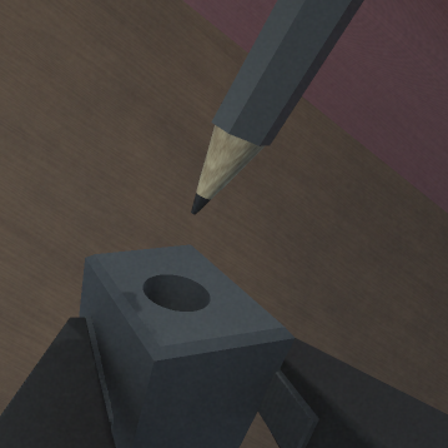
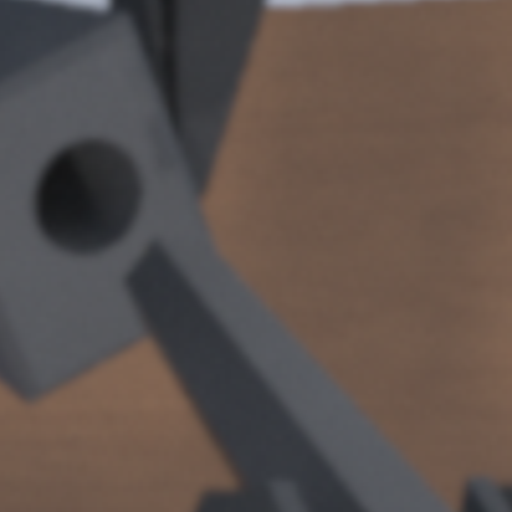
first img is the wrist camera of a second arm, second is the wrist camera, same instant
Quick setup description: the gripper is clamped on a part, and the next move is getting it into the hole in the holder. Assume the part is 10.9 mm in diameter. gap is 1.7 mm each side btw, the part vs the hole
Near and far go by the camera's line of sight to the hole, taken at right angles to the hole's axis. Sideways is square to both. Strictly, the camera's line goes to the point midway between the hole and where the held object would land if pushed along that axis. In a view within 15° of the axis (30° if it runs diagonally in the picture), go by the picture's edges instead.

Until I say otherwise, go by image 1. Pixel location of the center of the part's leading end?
[193, 213]
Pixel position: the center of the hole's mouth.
[175, 291]
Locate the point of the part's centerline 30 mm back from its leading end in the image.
[294, 42]
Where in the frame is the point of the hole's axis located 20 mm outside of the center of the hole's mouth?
[199, 204]
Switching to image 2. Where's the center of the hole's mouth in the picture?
[88, 197]
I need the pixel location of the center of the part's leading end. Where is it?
[149, 249]
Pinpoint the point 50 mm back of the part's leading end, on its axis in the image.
[248, 383]
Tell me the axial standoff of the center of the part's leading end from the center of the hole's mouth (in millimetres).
17.0 mm
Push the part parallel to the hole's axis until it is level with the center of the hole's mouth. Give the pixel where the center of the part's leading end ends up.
[88, 220]
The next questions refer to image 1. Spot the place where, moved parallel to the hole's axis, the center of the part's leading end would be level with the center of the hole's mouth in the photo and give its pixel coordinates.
[174, 285]
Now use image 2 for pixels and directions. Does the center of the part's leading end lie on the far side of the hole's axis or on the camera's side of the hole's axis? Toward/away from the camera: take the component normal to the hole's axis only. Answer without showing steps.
Far side
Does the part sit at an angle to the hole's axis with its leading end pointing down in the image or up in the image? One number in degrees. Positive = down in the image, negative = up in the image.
-7
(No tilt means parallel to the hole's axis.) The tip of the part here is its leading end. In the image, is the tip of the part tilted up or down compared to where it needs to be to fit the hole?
up
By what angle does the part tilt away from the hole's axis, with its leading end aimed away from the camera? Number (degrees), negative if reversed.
14
